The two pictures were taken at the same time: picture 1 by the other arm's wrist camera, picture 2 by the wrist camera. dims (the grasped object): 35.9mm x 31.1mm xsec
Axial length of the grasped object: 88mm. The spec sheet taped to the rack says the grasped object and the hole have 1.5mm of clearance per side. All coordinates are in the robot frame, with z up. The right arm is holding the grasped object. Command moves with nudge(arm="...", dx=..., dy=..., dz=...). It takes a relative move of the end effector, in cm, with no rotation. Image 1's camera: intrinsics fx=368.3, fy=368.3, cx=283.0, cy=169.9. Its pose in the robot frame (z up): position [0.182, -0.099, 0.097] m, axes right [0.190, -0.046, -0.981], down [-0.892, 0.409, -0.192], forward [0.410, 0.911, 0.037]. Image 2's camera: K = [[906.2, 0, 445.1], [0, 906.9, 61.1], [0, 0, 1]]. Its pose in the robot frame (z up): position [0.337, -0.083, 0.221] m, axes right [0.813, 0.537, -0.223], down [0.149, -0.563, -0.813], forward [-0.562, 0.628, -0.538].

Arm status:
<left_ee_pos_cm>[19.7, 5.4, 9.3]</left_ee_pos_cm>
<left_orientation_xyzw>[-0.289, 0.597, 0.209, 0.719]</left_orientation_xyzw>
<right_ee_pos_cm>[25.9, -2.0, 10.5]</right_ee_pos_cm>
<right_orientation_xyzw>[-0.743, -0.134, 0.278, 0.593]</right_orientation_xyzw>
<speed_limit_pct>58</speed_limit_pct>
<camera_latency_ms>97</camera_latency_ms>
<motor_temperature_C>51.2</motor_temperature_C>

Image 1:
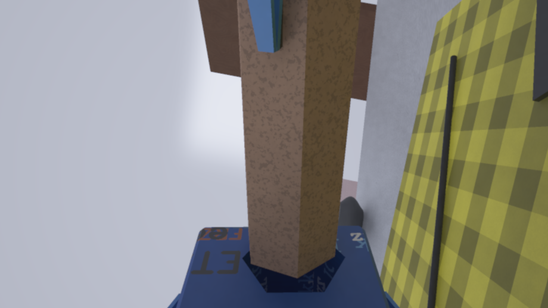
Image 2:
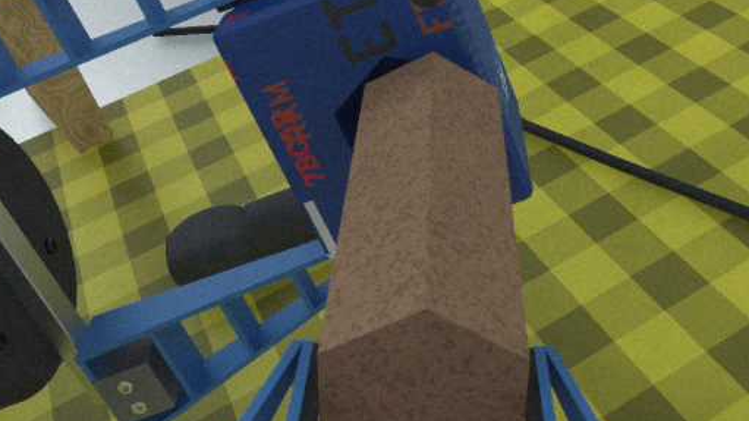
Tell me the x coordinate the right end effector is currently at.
25.9 cm
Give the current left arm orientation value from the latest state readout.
[-0.289, 0.597, 0.209, 0.719]
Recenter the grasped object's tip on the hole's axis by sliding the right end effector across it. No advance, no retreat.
nudge(arm="right", dx=-0.3, dy=-0.3, dz=-0.2)
